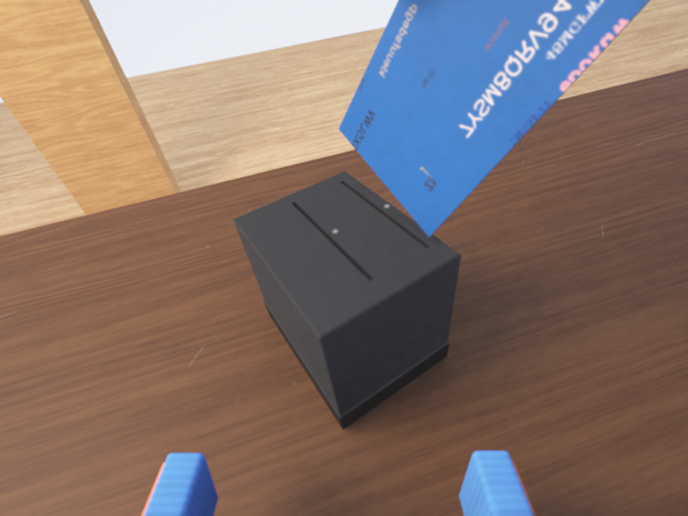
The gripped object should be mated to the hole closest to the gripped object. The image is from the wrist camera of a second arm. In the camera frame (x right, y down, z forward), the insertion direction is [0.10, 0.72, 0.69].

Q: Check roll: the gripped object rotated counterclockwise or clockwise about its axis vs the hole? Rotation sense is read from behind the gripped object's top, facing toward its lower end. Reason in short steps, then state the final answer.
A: Across its lower end, its midline runs from x=341, y=131 to x=426, y=234
Matched to the hole, that would run from x=346, y=131 to x=421, y=235
So it's rolled about 6° counterclockwise
Final answer: Counterclockwise

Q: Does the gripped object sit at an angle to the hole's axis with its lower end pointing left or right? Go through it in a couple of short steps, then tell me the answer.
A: Lower end at x=381, y=179
50 mm back along its center line: x=471, y=41
If it were straight, that would be at x=375, y=16
The difference has a component of 95.4 px right
At about 3.91 px/mm, that's 95.4 / 3.91 = 24.4 mm
Its top leans asin(24.4 / 50) = 29° that way, so its lower end points left
Final answer: Left

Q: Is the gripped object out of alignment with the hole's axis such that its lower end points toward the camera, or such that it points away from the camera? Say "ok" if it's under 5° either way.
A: Away
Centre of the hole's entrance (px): x=379, y=210
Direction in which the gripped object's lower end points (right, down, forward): [-0.39, 0.56, 0.73]
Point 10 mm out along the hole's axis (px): x=378, y=188
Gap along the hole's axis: 13.5 mm
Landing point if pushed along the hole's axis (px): x=382, y=210
